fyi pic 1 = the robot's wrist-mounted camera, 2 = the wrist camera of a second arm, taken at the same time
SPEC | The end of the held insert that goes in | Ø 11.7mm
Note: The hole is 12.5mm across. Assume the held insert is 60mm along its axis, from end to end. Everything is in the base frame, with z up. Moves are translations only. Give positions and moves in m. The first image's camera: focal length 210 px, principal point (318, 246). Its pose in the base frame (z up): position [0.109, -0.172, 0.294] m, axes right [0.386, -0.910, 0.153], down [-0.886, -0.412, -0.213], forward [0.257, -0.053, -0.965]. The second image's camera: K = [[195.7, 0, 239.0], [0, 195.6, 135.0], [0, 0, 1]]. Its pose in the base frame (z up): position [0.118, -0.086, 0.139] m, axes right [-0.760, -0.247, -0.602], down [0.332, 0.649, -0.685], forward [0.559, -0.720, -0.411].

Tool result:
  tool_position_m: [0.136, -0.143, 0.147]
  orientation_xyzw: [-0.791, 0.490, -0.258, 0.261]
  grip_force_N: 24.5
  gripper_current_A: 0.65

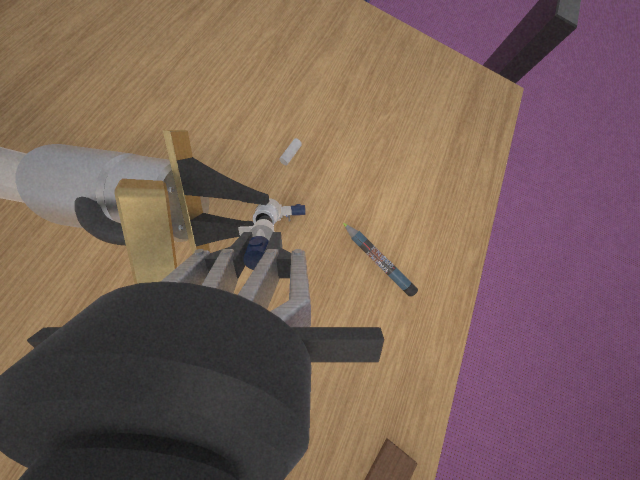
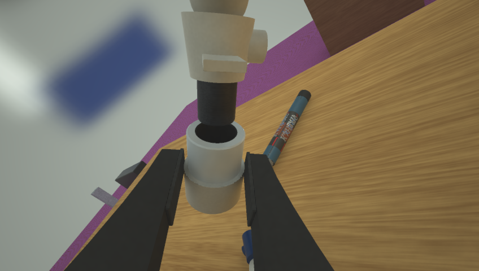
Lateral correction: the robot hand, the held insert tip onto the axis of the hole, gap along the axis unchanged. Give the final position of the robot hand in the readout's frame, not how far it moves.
[0.135, -0.141, 0.147]
